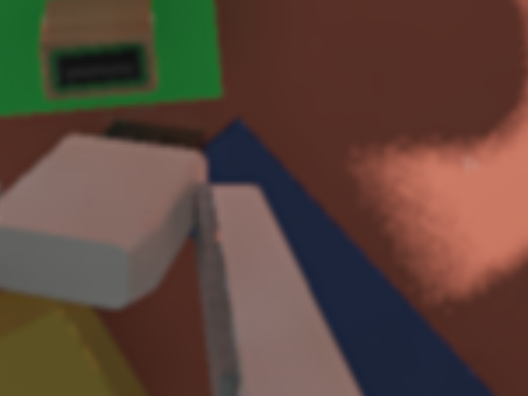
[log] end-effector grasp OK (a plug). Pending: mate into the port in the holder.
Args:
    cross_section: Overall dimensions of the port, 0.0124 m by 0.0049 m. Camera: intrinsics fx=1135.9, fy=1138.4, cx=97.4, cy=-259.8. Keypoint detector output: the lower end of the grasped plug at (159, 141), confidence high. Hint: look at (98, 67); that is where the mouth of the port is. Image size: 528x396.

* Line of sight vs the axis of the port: 24.2°
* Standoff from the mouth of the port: 18.5 mm
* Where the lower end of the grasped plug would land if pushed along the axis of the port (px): (154, 79)
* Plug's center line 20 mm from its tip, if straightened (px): (166, 229)
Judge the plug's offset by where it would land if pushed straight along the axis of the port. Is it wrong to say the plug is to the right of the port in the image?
No
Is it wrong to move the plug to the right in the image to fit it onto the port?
Yes
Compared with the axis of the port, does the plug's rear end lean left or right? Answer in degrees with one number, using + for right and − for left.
-16.7
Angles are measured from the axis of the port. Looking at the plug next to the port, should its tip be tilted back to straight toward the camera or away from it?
Its tip should be tilted back toward the camera.
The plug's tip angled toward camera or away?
away
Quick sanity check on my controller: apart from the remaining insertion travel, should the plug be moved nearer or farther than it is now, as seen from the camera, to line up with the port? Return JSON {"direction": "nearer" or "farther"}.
{"direction": "nearer"}
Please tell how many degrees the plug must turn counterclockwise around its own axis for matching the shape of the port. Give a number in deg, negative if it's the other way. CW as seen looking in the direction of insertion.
5.6
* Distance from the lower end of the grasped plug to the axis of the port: 8.3 mm
